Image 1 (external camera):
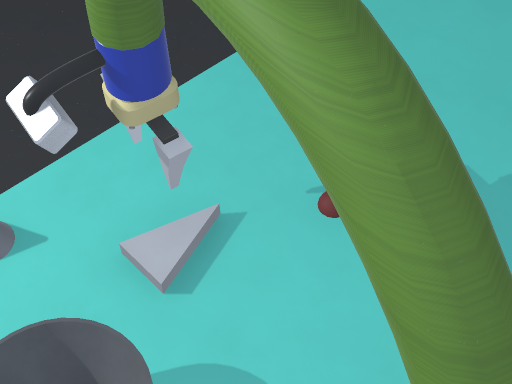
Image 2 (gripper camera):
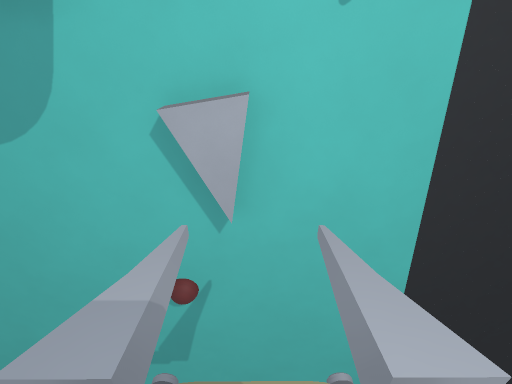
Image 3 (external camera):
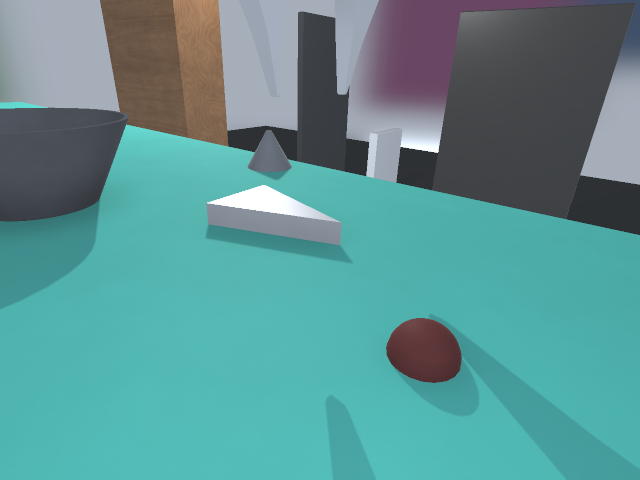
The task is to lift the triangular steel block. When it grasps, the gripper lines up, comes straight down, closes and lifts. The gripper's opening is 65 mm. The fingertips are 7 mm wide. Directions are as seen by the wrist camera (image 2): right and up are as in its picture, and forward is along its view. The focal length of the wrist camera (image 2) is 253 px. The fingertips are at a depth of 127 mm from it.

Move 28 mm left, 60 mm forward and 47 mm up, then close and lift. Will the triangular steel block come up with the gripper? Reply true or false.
false
